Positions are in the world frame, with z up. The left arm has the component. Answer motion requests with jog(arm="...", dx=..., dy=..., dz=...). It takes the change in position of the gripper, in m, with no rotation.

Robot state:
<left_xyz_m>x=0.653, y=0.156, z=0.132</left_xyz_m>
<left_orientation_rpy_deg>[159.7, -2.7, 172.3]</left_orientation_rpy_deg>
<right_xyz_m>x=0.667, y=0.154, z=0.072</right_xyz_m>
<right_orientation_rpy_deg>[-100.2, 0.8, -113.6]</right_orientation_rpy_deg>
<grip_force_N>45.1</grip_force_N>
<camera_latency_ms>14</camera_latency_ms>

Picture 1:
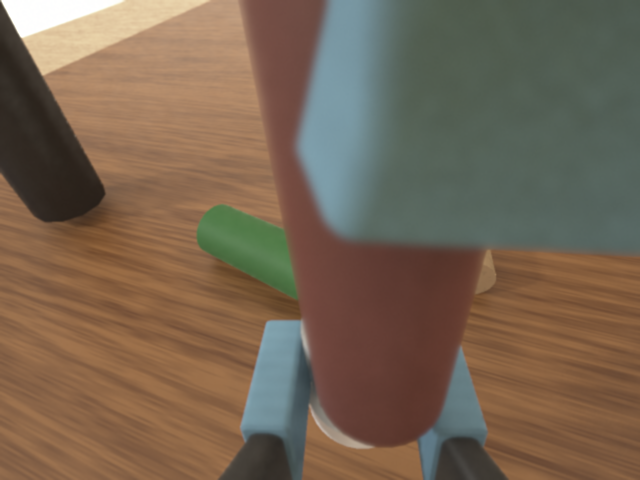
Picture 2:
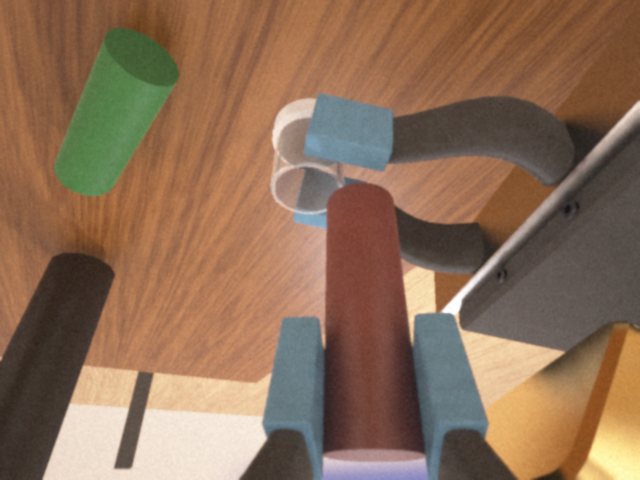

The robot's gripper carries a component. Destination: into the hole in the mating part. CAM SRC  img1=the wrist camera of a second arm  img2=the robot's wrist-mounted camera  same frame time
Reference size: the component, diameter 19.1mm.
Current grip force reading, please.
45.1 N

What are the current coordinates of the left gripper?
x=0.653, y=0.156, z=0.132

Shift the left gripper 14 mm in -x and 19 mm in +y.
jog(arm="left", dx=-0.014, dy=0.019, dz=0.000)
